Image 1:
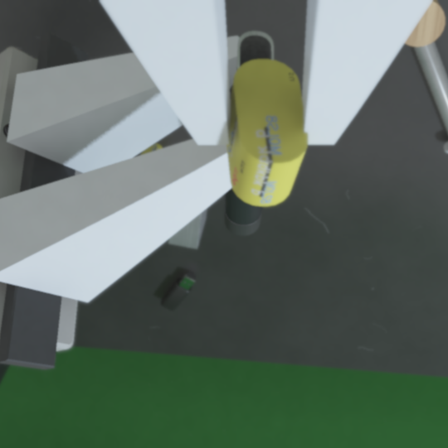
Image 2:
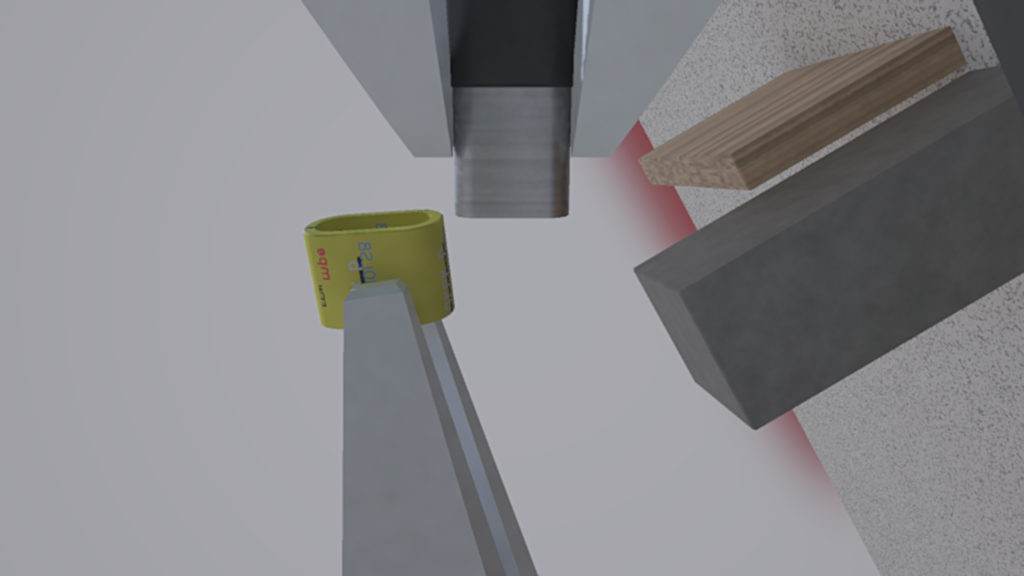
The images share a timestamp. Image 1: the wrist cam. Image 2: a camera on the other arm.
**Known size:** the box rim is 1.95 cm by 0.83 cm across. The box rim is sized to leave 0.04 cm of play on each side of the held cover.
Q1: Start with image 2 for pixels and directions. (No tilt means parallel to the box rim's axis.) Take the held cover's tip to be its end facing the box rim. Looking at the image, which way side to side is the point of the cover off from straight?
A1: Left

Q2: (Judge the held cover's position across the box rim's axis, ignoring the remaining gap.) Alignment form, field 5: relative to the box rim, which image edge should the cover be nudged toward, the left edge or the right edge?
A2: Right edge

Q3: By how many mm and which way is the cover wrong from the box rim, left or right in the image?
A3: 24 mm left

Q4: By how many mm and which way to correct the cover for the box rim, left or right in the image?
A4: 24 mm right

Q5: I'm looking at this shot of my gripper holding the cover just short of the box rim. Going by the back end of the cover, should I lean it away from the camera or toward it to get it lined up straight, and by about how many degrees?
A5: Toward the camera, 4°

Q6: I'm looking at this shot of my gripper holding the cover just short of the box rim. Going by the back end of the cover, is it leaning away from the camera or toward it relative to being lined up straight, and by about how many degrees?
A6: Away from the camera, 4°

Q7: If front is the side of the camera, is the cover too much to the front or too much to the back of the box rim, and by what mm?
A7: Too much to the back, 3 mm.
